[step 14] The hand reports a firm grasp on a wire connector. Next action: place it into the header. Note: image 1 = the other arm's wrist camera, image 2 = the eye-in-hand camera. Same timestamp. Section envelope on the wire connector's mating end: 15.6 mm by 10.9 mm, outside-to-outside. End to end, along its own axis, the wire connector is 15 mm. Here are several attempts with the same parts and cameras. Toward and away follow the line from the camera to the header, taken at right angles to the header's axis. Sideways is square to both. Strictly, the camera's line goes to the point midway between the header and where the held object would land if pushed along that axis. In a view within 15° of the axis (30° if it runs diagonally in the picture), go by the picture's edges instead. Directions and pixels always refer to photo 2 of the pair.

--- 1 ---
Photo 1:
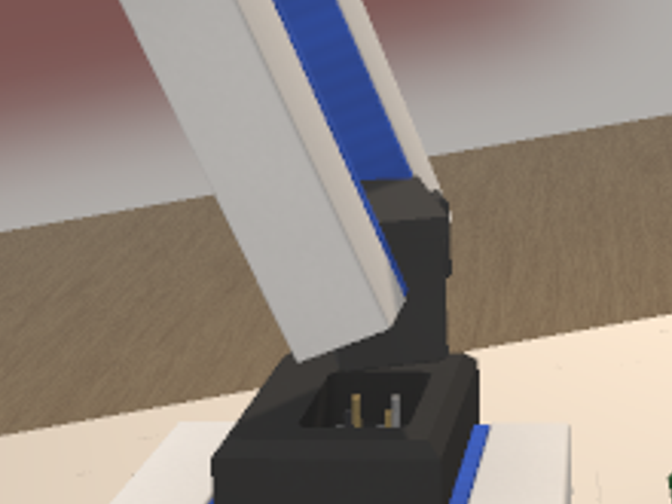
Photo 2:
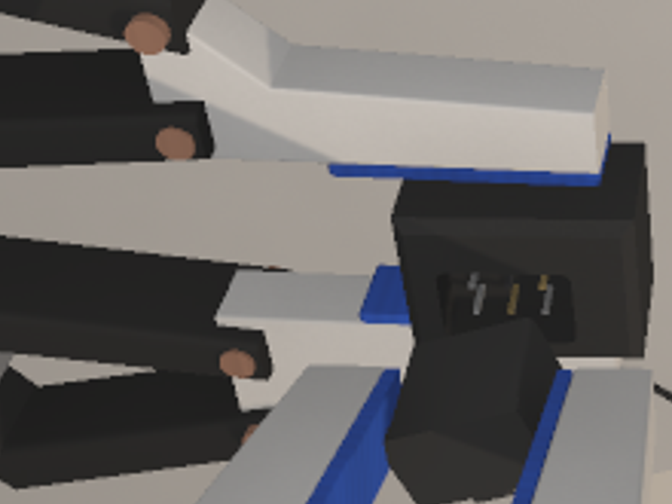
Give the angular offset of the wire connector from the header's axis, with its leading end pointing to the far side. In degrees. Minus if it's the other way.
1
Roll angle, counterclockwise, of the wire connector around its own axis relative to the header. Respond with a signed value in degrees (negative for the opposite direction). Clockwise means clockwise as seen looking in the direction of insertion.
19
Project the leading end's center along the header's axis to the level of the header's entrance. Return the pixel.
(499, 321)

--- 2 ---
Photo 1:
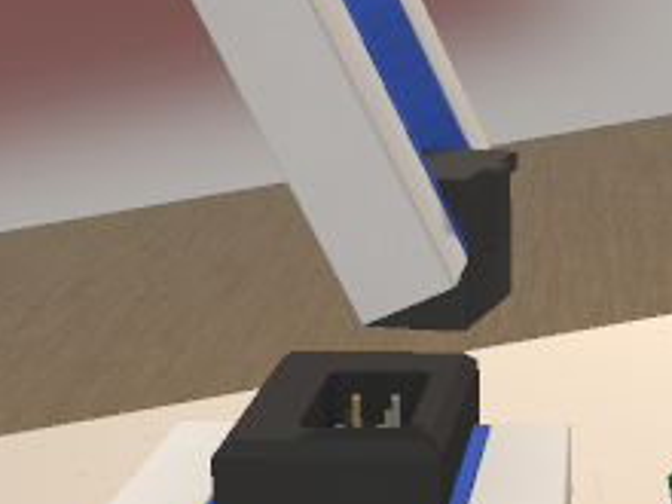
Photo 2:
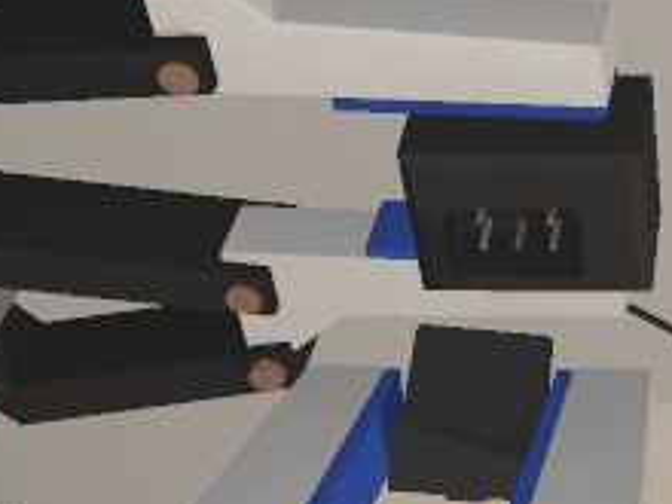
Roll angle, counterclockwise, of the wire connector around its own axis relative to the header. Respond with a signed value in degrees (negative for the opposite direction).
-11
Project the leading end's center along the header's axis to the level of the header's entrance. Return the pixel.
(496, 292)

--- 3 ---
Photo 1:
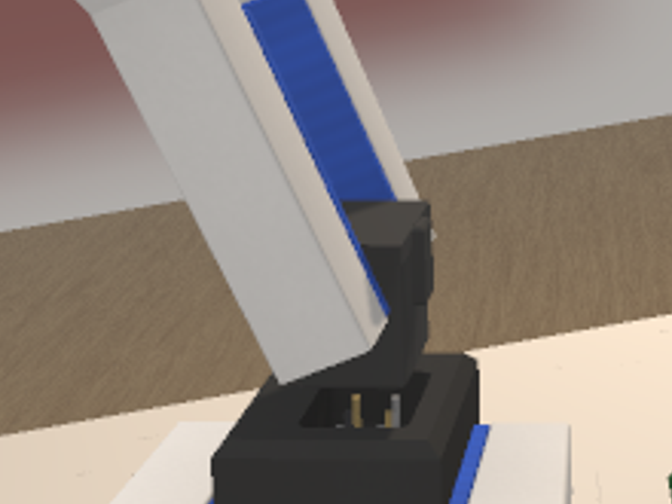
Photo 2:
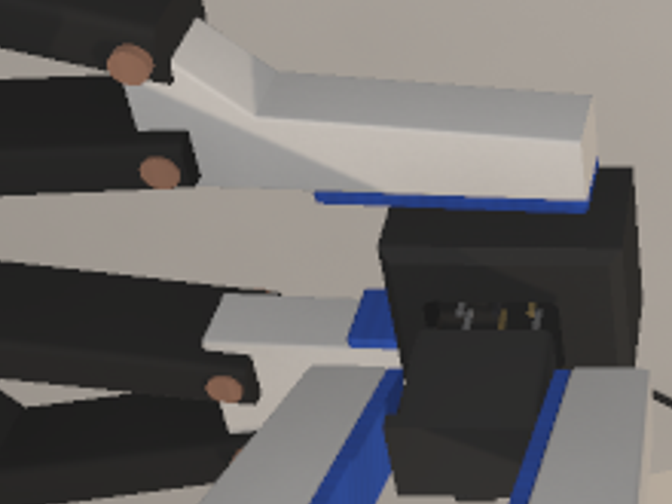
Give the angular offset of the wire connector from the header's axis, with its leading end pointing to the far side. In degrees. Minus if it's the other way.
0
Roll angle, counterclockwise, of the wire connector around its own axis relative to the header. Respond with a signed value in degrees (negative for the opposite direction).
0
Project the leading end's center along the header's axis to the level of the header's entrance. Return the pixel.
(495, 336)

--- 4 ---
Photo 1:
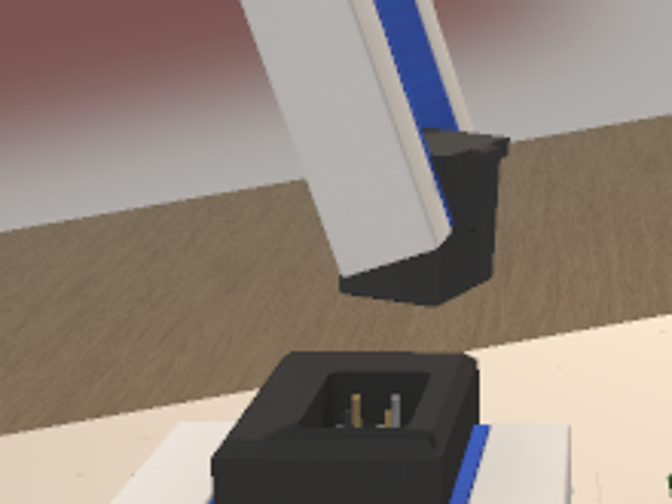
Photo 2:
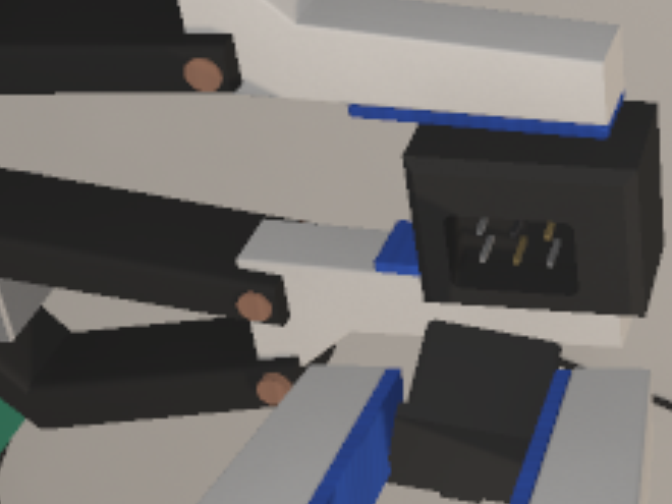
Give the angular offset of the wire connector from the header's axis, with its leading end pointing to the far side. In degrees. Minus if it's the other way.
-2
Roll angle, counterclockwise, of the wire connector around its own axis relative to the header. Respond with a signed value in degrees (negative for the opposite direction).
-14
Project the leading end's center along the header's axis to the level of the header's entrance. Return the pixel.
(514, 292)

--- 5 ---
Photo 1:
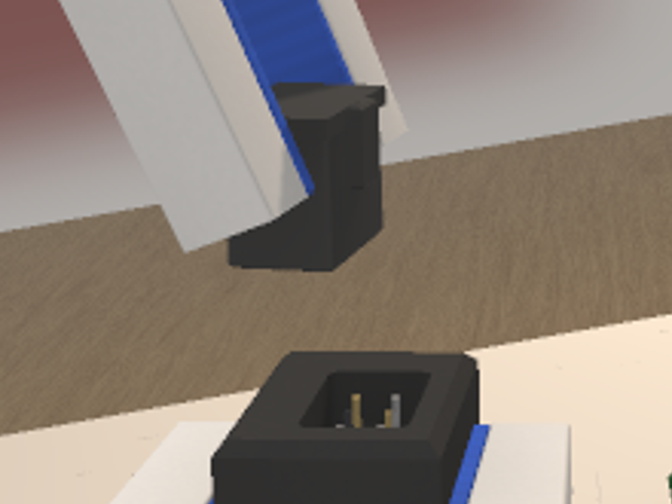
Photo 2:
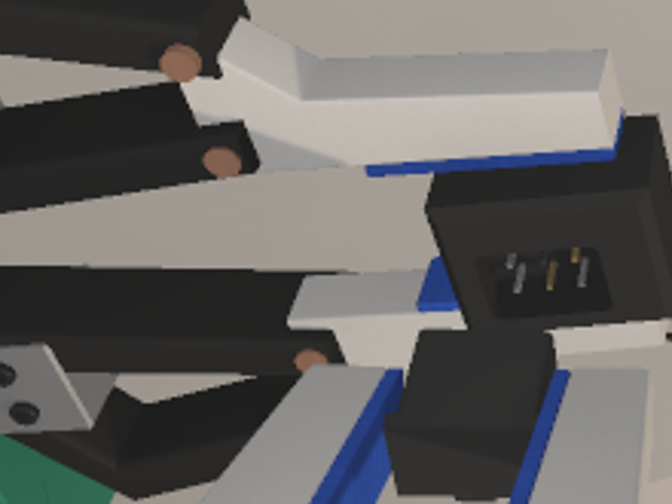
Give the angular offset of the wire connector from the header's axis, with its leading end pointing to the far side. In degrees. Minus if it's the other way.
0
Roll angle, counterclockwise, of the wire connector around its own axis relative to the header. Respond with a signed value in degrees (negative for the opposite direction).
-8
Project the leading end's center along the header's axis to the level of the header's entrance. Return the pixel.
(512, 259)

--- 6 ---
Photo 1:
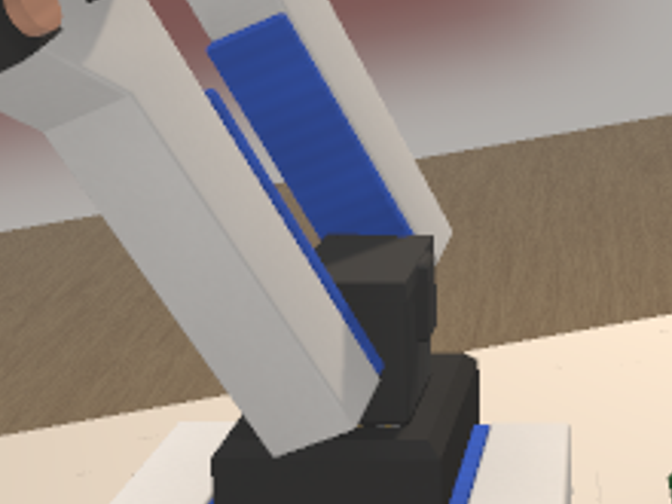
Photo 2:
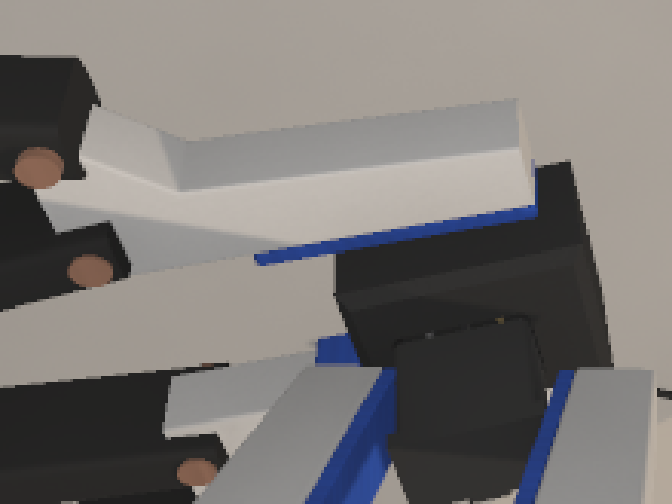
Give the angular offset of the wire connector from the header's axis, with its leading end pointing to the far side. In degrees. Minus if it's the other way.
0
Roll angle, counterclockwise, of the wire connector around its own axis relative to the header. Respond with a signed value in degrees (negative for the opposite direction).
0
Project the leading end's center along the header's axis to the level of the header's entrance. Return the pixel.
(470, 358)
